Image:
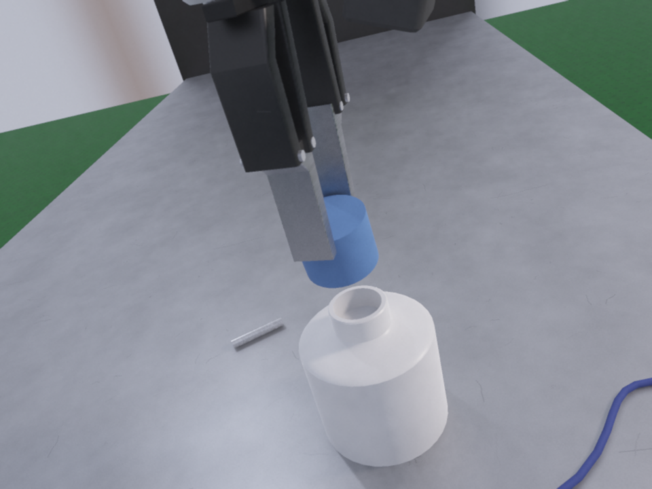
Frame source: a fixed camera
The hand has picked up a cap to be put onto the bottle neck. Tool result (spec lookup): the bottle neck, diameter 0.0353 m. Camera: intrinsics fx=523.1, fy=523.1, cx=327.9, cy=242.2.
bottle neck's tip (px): [357, 303]
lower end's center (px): [342, 262]
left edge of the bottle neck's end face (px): [328, 310]
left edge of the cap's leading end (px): [307, 273]
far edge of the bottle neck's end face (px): [352, 287]
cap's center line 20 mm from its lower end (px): [332, 234]
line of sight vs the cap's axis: 51 degrees
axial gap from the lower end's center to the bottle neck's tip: 31 mm
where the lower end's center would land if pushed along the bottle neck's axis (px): [353, 305]
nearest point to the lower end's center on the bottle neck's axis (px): [346, 259]
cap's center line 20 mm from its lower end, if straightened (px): [334, 231]

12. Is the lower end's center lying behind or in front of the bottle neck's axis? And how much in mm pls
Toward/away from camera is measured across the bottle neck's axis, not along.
in front, 1 mm

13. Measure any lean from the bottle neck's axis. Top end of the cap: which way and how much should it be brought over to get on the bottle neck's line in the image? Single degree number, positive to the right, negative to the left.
4°

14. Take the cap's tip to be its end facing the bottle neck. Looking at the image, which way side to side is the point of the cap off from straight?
Right

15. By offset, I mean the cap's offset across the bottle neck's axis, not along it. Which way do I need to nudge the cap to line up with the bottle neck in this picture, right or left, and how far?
Right, 2 mm

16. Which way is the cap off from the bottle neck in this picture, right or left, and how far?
Left, 2 mm

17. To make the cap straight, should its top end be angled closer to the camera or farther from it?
It should be angled farther from the camera.

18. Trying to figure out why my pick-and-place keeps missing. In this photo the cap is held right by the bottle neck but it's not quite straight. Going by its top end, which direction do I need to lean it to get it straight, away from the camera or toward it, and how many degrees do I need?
Away from the camera, 7°
